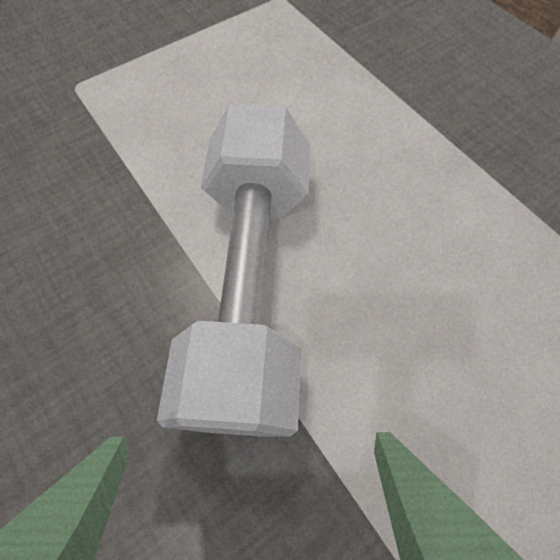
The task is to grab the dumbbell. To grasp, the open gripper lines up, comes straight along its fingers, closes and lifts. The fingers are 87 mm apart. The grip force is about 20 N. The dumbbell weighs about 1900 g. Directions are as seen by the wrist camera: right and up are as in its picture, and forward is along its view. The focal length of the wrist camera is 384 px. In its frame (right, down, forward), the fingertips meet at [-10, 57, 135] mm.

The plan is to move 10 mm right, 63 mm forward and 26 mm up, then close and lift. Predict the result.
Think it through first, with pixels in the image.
Open fingertips: [195, 341] and [364, 338]
Their height above the table: 51 mm
Way in: a finger hits the dumbbell at [182, 382].
Answer: A finger hits the dumbbell on the way in.

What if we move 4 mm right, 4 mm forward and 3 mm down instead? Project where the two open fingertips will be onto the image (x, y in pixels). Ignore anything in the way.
[143, 449] and [384, 445]

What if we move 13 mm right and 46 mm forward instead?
[193, 403] and [378, 400]

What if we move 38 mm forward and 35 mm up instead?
[160, 330] and [354, 327]

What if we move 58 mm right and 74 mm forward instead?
[288, 387] and [448, 384]

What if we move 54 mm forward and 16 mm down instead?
[170, 430] and [348, 427]

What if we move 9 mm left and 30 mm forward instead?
[134, 415] and [338, 412]

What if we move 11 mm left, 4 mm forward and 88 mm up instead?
[100, 196] and [341, 193]

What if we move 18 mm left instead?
[74, 445] and [323, 441]
